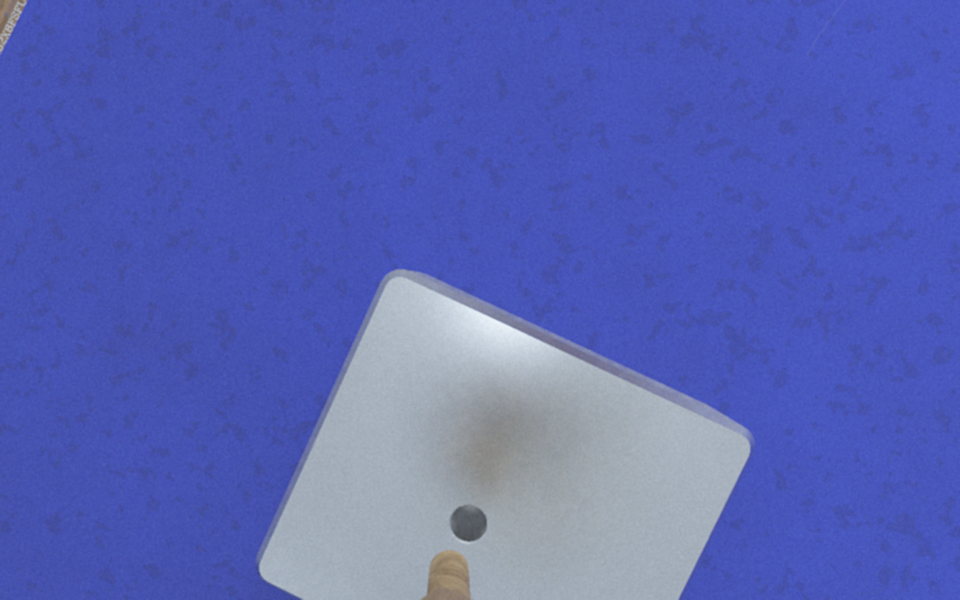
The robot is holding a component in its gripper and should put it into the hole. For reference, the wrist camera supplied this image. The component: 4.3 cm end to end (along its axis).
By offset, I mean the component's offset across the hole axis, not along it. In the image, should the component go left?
No

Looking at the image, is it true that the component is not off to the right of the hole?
Yes

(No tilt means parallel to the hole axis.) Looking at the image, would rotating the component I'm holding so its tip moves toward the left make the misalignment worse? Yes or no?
Yes

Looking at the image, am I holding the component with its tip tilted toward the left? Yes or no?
Yes

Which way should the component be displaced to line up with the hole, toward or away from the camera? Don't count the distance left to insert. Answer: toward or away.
away

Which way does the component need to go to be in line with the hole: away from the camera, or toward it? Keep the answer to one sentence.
It needs to go away from the camera.

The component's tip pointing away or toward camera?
away

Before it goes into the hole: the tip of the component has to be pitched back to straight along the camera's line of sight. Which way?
Toward the lens

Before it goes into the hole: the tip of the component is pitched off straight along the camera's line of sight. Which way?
Away from the lens
